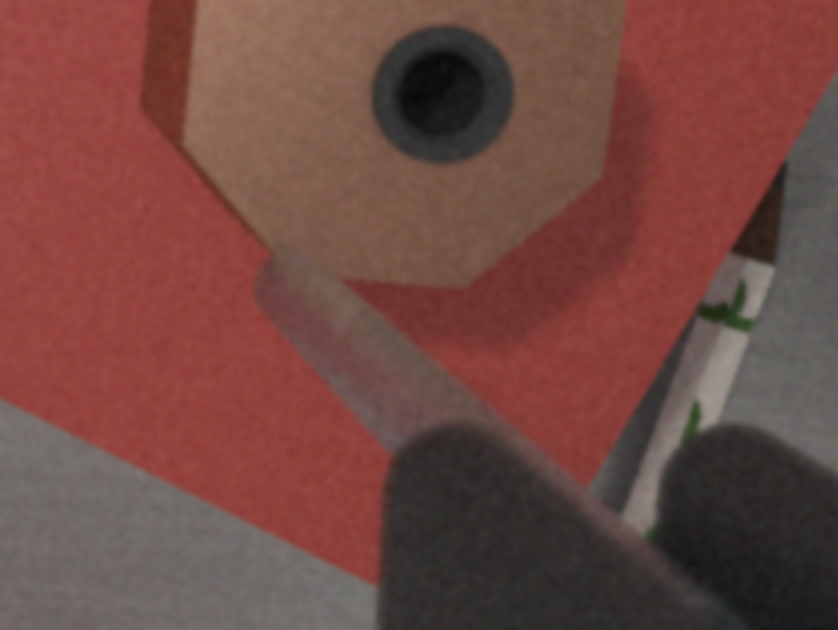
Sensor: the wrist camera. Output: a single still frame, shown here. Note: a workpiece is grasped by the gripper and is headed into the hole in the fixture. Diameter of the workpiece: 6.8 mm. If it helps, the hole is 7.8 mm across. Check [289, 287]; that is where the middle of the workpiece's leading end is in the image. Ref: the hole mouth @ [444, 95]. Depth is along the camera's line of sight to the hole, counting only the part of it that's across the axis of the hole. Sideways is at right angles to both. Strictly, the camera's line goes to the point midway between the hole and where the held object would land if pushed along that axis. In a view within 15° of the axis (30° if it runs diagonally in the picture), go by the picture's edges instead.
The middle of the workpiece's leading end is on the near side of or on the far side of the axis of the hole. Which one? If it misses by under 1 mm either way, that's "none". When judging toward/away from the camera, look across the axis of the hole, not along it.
near side
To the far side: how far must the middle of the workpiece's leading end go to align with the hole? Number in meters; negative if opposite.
0.0022
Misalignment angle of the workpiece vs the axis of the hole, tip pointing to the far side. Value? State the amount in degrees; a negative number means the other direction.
-1
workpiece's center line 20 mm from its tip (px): [348, 343]
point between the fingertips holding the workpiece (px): [580, 590]
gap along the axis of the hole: 0.0002 m
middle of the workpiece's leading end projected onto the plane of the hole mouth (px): [289, 286]
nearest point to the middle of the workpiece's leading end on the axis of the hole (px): [445, 95]
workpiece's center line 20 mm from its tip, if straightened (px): [344, 342]
